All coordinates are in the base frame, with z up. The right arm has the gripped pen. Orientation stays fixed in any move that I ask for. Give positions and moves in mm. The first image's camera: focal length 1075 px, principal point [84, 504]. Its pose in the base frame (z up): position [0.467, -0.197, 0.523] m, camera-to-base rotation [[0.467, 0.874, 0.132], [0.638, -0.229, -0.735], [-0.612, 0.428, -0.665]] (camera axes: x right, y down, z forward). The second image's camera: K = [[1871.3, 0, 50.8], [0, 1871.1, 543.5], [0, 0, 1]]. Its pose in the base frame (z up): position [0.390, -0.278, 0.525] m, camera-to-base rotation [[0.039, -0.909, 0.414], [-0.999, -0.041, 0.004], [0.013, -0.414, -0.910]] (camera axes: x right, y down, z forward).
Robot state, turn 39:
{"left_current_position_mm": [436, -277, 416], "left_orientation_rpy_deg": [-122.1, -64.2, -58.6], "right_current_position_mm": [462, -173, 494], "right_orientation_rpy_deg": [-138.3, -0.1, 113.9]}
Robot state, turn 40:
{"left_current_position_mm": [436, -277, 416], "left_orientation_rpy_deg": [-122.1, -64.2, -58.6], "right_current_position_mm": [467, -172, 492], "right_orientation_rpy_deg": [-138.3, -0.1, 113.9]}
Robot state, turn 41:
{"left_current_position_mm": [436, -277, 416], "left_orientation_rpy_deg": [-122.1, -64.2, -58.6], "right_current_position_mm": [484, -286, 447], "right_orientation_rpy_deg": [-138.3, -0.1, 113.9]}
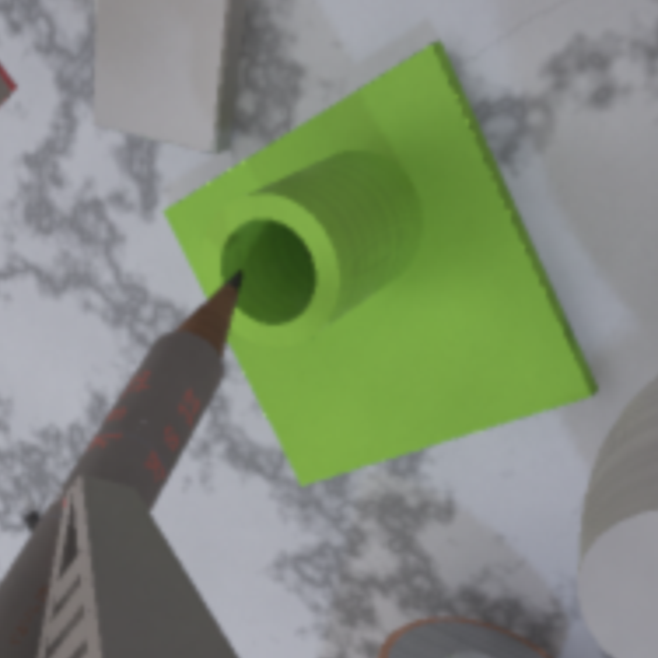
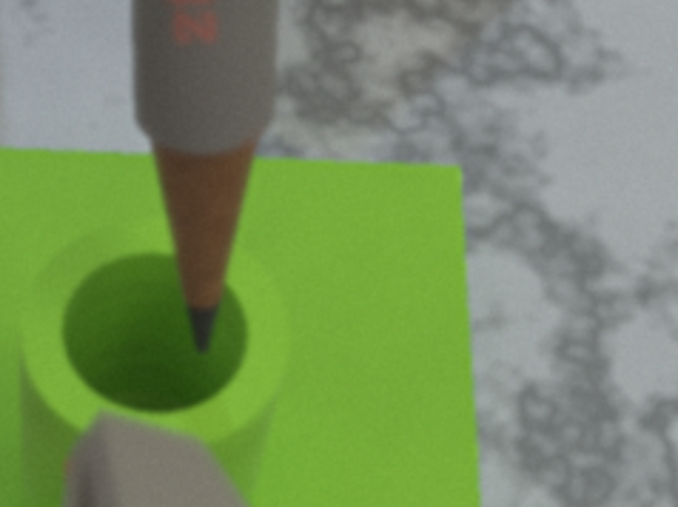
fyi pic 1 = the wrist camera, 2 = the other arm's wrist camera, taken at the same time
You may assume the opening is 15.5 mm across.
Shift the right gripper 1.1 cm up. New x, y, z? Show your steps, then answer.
Now at [484, -286, 447]
Move by [0, 0, 11]
x: 484 + 0 = 484
y: -286 + 0 = -286
z: 447 + 11 = 458
So: [484, -286, 458]
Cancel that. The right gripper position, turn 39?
[462, -173, 494]
